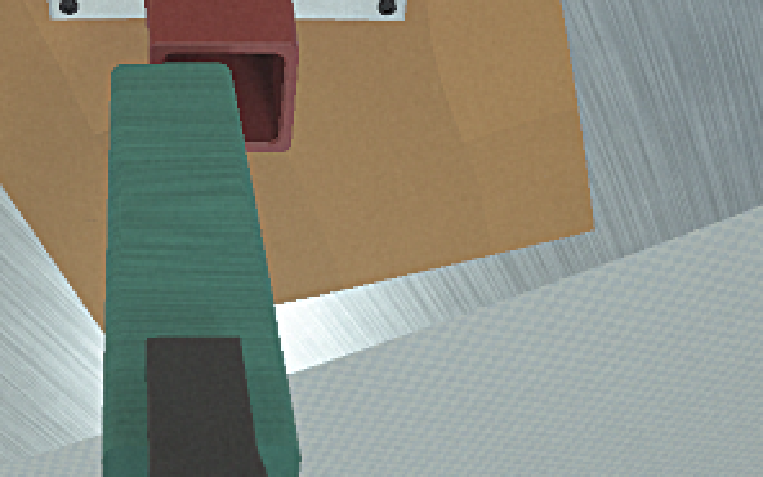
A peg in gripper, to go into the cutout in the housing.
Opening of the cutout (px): (222, 100)
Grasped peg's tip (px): (170, 117)
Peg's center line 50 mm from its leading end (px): (180, 251)
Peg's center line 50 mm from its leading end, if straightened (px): (169, 309)
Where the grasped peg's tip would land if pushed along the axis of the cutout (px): (170, 100)

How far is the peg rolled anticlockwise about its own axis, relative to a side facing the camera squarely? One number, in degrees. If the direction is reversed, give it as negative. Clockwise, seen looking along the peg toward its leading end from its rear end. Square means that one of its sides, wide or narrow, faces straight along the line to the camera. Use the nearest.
-4.4

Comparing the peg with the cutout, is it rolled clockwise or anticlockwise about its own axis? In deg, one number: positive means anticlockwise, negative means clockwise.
-1.2

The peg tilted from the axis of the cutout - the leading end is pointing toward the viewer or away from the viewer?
Away

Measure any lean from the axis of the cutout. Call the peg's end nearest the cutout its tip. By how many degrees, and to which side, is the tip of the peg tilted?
2.7° to the left

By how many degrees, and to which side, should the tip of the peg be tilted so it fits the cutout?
2.7° to the right

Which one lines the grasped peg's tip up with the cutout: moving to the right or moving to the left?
Right

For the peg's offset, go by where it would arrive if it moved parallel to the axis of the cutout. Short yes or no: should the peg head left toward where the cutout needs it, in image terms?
No
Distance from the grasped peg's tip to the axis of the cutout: 10.8 mm
